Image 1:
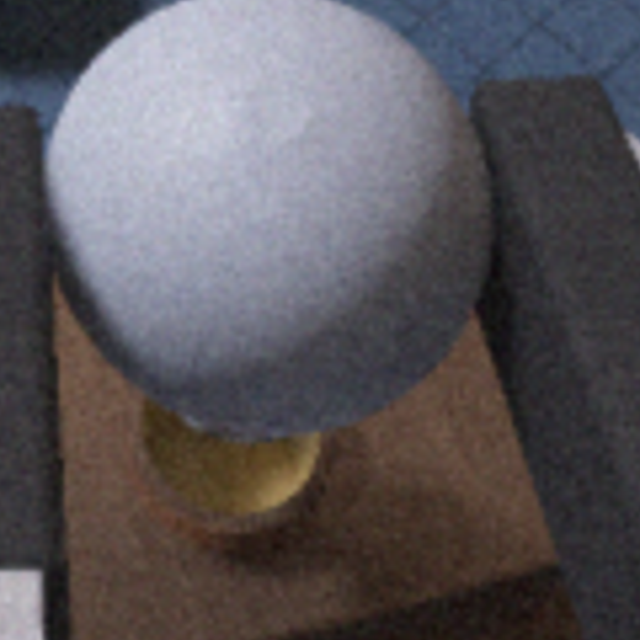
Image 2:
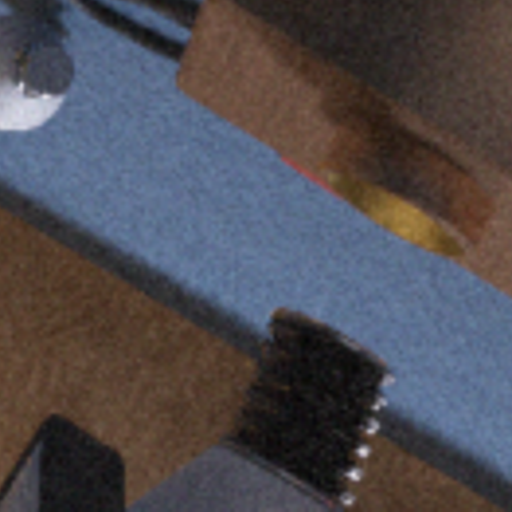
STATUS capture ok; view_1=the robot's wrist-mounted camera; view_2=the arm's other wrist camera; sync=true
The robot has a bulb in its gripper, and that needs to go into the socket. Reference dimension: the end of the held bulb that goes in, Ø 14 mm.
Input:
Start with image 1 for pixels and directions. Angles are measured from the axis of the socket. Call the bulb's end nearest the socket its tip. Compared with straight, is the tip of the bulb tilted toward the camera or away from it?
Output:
The tip is tilted 2° away from the camera.
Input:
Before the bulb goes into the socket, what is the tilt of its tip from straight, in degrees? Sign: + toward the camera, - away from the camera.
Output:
-2°
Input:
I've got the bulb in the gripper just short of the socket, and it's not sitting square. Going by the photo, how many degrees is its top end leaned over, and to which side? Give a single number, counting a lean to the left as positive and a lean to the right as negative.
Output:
2°
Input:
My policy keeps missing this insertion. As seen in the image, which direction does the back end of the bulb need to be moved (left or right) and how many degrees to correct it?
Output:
Right, 2 degrees
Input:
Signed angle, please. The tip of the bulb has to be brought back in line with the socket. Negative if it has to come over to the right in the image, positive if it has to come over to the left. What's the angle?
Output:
2°
